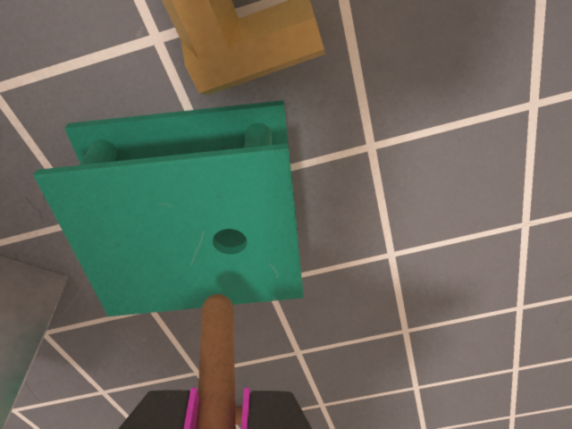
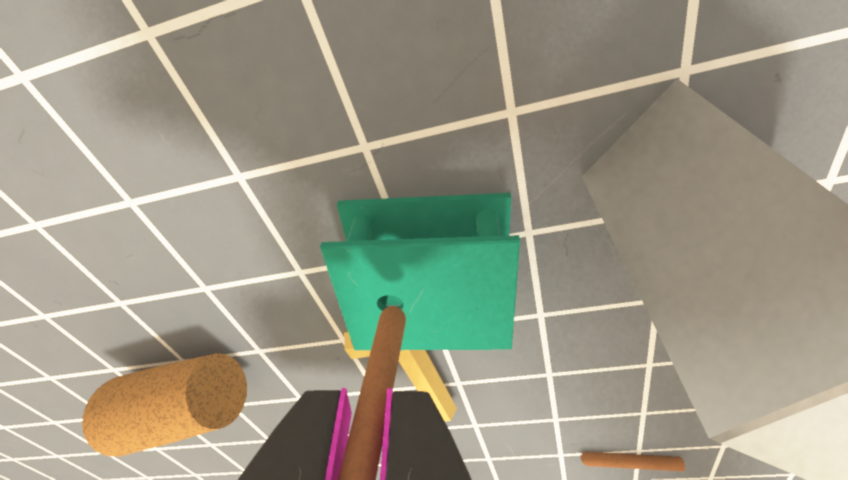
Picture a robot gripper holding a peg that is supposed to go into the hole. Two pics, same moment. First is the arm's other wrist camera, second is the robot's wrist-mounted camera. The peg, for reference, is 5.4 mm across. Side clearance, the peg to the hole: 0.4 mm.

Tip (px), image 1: (217, 298)
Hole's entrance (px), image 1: (229, 241)
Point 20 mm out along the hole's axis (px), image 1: (223, 333)
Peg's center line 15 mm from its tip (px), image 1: (216, 373)
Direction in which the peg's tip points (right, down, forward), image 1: [-0.10, -0.62, 0.77]
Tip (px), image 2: (394, 309)
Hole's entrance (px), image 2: (390, 304)
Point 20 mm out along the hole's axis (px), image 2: (377, 383)
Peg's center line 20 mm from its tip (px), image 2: (374, 401)
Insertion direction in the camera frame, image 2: [0.06, -0.63, 0.77]
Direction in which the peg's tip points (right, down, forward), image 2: [0.12, -0.63, 0.77]
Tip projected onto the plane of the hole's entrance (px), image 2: (398, 284)
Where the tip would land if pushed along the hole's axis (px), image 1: (220, 268)
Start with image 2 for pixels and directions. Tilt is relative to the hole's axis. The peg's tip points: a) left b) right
b
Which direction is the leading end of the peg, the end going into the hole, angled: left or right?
right
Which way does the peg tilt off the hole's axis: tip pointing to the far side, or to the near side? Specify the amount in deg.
1 degree to the near side
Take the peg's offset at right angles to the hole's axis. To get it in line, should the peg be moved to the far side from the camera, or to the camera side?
To the far side from the camera, 7.1 mm.
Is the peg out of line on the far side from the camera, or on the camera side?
On the camera side, 7.1 mm.
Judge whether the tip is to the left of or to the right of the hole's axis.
Right
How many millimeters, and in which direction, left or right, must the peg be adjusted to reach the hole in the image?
1.2 mm, left
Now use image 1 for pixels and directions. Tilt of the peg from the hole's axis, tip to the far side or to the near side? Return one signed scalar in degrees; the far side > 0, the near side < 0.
1
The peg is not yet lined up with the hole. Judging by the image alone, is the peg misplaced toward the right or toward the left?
Toward the left
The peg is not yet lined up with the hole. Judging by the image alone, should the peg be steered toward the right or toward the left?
Toward the right
